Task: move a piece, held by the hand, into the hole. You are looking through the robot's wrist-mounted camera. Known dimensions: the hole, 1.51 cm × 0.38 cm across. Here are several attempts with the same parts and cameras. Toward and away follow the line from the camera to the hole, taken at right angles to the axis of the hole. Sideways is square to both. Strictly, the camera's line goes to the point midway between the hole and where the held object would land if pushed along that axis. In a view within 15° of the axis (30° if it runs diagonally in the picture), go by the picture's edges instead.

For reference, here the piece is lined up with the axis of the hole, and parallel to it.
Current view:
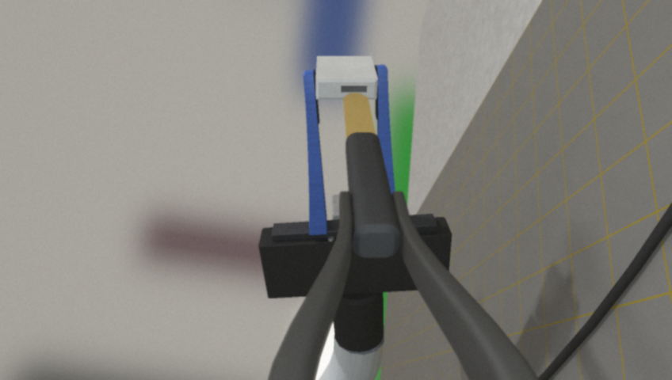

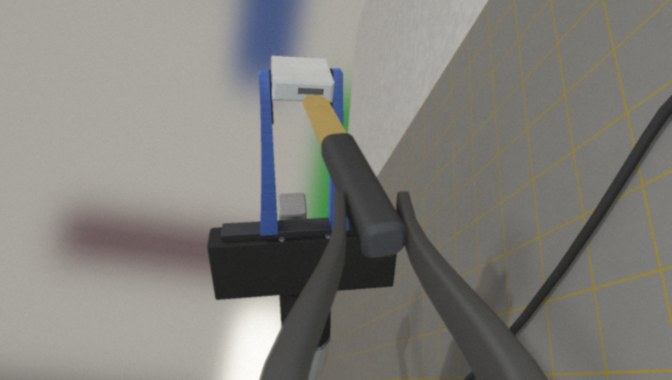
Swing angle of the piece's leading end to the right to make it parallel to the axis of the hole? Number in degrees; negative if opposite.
5

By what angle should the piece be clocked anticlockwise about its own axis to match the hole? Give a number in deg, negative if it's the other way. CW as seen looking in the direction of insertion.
-5

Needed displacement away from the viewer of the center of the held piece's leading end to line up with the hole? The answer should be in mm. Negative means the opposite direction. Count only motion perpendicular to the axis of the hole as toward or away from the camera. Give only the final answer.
1.6

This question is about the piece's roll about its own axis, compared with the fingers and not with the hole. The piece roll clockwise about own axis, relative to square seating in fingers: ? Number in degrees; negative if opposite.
0

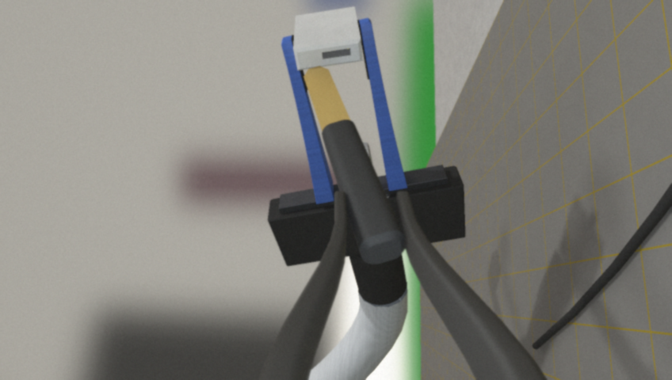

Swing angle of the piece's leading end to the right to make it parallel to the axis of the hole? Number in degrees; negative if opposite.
10

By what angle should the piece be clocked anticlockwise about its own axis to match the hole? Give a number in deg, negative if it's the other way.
-3

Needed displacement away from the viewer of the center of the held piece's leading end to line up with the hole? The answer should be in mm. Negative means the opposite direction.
-7.2

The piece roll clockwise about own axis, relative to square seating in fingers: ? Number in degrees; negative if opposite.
-12

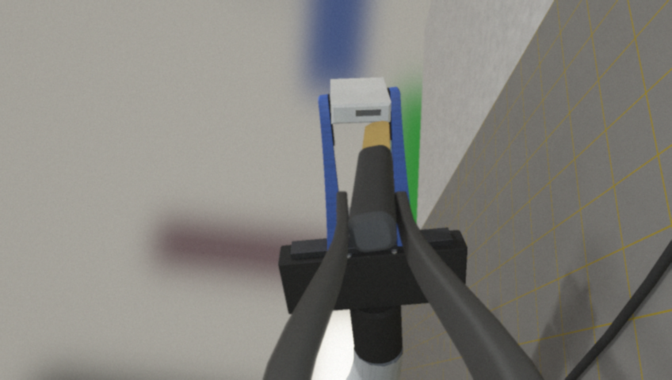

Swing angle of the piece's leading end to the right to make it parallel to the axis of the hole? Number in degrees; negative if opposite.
-4

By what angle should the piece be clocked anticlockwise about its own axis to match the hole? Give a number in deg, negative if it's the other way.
-12

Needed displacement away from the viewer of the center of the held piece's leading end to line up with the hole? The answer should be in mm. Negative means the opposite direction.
-3.1

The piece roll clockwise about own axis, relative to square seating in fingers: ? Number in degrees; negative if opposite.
-13

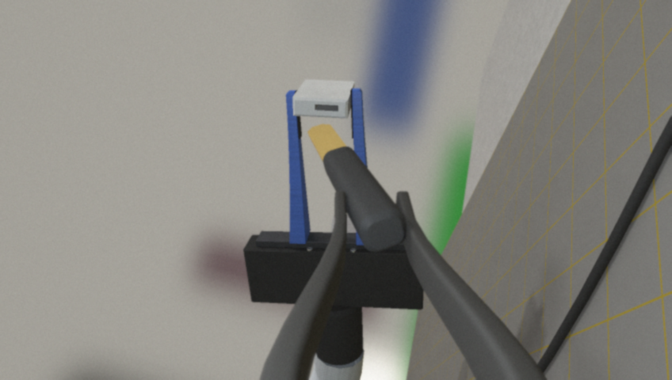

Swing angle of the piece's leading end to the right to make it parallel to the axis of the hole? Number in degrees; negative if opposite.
15

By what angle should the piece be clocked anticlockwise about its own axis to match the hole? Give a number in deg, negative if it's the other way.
-15

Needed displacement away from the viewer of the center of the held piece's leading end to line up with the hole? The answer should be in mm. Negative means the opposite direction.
-1.9

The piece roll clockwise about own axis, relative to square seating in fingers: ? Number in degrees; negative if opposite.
-15

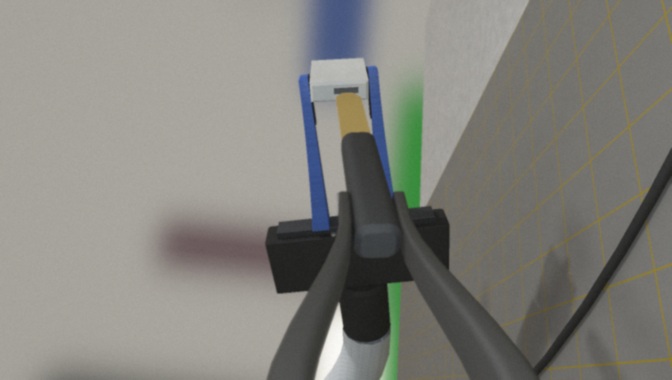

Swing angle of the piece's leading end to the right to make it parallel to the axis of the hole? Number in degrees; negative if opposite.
2

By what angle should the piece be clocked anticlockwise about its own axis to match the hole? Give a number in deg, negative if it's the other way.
3

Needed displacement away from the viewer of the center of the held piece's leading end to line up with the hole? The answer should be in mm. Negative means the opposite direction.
6.3

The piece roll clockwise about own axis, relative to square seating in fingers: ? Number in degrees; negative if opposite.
0

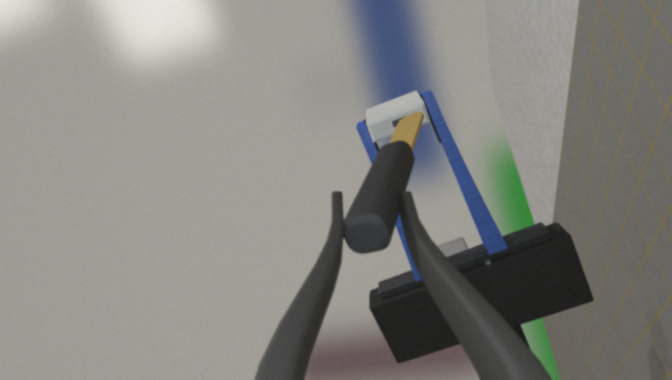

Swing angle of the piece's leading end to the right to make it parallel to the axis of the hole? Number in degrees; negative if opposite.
-12

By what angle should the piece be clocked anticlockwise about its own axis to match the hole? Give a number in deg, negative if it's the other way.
-1

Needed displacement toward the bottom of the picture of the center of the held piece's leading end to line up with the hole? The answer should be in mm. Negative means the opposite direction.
5.2

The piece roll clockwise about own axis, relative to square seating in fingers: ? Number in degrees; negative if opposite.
-24
